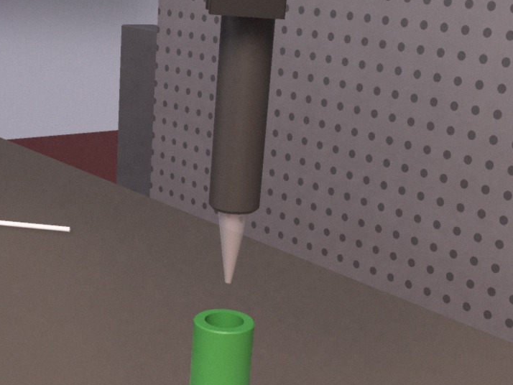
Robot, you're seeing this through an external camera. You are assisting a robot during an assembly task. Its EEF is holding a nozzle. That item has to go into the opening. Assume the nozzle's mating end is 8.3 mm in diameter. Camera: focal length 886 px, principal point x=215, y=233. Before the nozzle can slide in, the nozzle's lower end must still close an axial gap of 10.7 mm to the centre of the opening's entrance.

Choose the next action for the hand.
It's lined up and straight, so slide it straight in.
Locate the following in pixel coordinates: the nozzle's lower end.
x=228, y=282
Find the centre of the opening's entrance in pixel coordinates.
x=224, y=320
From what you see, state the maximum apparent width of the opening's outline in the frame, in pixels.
39 px
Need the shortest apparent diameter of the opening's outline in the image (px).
15 px
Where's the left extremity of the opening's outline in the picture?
x=204, y=318
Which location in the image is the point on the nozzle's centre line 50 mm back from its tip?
x=242, y=92
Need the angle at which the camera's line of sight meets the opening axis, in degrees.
67 degrees
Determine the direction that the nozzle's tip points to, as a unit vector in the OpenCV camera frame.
[-0.07, 0.95, 0.29]
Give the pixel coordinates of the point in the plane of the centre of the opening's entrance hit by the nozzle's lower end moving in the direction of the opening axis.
x=225, y=319
